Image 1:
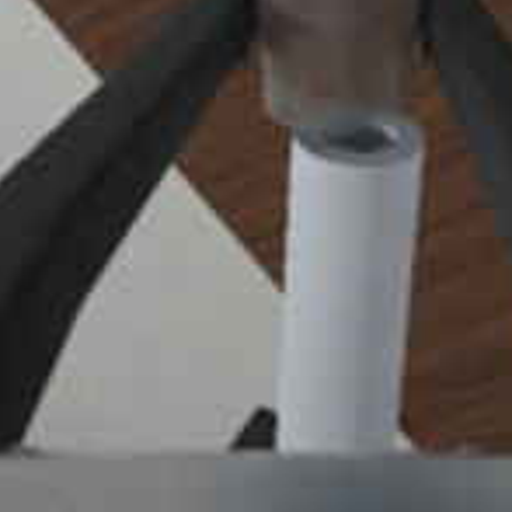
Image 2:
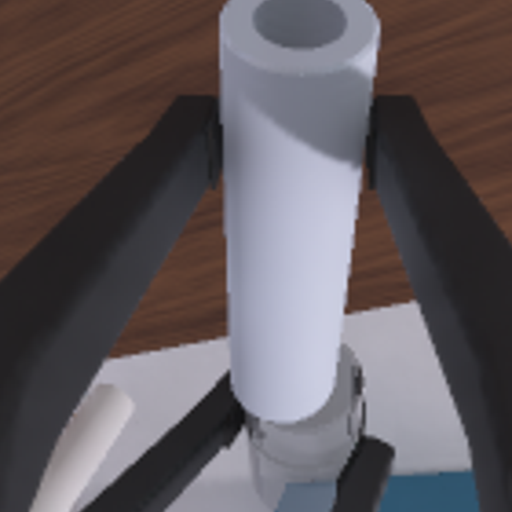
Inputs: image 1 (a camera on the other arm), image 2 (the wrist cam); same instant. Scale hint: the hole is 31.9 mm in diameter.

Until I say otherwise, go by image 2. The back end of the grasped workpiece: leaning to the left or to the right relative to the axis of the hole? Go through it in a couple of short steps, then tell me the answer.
Tip at [283, 372]
50 mm back along its center line: [287, 270]
If it were straight, that would be at [277, 260]
The difference has a component of 9.9 px to the right
At about 3.92 px/mm, that's 9.9 / 3.92 = 2.5 mm
Its back end leans asin(2.5 / 50) = 3° that way, so its tip points to the left
Final answer: right
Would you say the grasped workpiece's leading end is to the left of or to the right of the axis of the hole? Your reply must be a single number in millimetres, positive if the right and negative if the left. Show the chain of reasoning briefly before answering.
Tip at [283, 372], hole at [304, 379]
Gap along the axis ≈ 6.7 mm
Pushed straight in, it lands at [283, 385]
Its miss has a component of 21.5 px to the left
Scale that way ≈ 3.34 px/mm
Offset = 21.5 / 3.34 = 6.4 mm
Final answer: -6.4
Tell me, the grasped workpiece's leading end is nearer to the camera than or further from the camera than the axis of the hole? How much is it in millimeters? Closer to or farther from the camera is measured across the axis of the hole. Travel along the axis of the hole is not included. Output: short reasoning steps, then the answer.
Image 2: tip at [283, 372], hole at [304, 379]
Image 1: tip at [358, 134], hole at [339, 99]
Let g be the gap along the axis, d the offset away from image 2's camera, and s the offset to the right in image 2
s ≈ -6.4 mm
In image 2 it looks 2.1 mm out along the axis: 0.54 g + 0.84 d + 0.02 s = 2.1
In image 1 it looks 8.2 mm out along the axis: 0.9 g - 0.36 d - 0.24 s = 8.2
Solving: g = 6.7 mm, d = -1.7 mm
Final answer: nearer, 1.7 mm
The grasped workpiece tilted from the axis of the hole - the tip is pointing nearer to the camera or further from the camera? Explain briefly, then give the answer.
Tip at [283, 372]
50 mm back along its center line: [287, 270]
If it were straight, that would be at [277, 260]
The difference has a component of 9.4 px nearer to the camera
At about 3.05 px/mm, that's 9.4 / 3.05 = 3.1 mm
Its back end leans asin(3.1 / 50) = 4° that way, so its tip points further from the camera
Final answer: further
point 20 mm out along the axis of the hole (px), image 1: [340, 173]
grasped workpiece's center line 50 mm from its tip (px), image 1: [345, 316]
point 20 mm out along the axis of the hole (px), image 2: [304, 339]
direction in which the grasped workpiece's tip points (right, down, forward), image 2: [-0.06, 0.73, 0.68]
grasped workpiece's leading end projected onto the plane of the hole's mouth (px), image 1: [358, 108]
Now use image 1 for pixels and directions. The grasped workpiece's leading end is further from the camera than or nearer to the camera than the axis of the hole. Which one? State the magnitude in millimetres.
nearer, 5.0 mm
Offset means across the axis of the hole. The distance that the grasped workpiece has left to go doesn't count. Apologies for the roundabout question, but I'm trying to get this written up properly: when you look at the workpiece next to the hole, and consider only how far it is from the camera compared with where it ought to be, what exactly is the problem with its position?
It's too close to the camera
